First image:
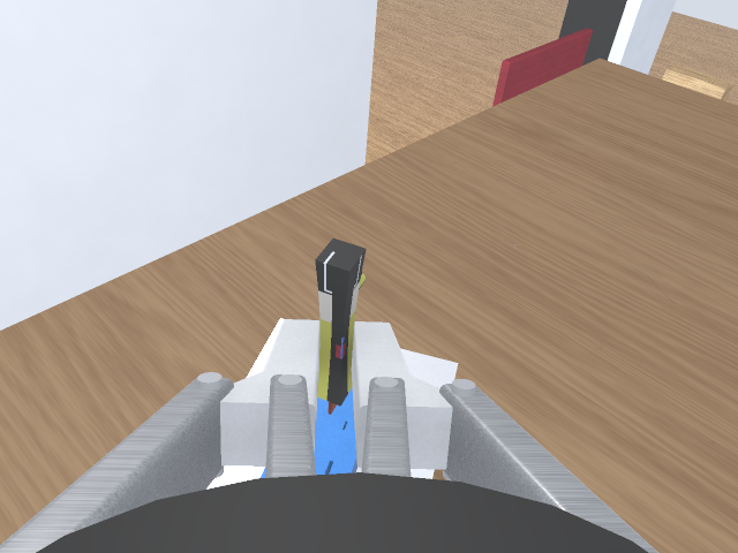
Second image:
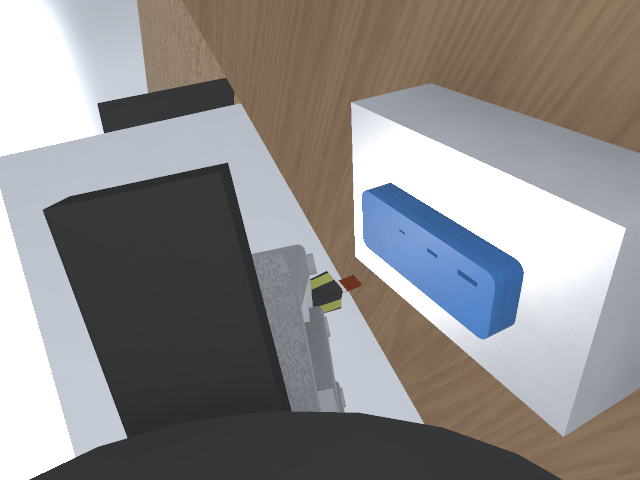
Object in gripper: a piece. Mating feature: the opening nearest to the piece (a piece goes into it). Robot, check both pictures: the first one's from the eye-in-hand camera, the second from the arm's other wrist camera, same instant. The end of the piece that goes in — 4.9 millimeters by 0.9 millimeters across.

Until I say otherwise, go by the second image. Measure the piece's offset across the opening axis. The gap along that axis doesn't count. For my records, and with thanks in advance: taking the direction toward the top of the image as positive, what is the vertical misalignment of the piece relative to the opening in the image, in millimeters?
+1 mm
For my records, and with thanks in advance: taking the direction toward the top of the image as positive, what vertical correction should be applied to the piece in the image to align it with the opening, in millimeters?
-1 mm
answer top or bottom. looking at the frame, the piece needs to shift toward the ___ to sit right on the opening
bottom
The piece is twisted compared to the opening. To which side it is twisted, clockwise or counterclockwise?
Clockwise
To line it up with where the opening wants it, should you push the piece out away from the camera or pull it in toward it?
Pull in
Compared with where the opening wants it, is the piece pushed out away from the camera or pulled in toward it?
Pushed out
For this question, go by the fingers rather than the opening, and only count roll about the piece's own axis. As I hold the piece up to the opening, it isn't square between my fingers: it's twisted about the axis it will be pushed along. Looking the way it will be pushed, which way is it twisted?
Clockwise
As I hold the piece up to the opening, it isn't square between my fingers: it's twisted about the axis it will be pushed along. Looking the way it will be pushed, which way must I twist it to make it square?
Counterclockwise
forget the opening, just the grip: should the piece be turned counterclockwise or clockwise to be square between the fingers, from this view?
counterclockwise
